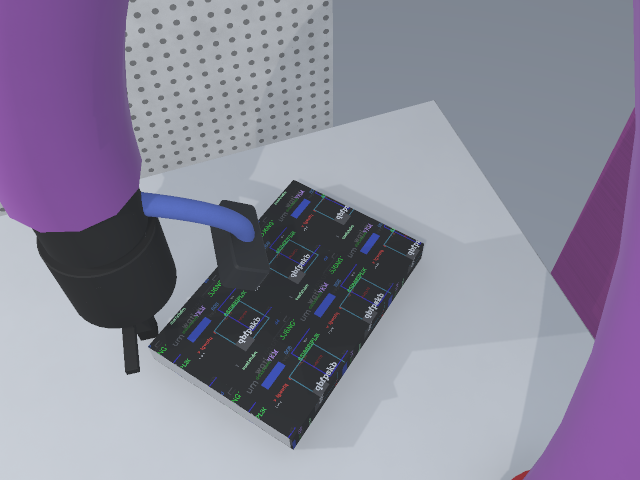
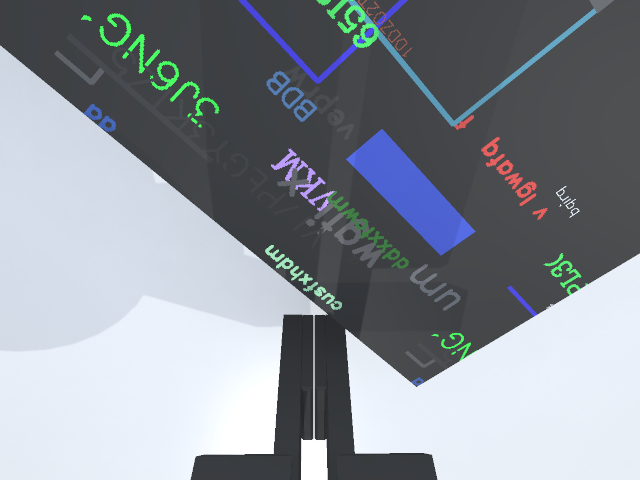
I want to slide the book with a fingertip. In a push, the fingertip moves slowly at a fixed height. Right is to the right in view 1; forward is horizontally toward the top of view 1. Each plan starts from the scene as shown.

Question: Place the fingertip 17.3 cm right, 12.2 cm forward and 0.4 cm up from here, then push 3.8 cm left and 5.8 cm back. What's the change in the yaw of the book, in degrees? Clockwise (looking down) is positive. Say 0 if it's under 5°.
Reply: 0

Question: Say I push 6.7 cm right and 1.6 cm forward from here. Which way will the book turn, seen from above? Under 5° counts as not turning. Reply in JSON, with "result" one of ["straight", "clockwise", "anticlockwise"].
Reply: {"result": "anticlockwise"}

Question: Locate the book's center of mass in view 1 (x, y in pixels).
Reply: (293, 299)

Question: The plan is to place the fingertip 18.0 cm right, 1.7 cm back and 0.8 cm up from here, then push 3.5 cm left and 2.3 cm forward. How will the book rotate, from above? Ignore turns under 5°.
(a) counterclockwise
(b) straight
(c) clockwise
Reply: b

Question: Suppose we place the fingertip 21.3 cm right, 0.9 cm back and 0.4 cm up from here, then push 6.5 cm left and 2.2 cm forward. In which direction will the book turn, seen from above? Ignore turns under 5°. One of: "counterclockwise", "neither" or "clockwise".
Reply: neither

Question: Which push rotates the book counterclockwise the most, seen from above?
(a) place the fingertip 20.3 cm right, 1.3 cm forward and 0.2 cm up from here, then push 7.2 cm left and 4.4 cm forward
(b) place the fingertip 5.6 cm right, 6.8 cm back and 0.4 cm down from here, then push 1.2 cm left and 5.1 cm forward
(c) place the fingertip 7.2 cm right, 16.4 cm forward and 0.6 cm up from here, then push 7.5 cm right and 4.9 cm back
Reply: (a)
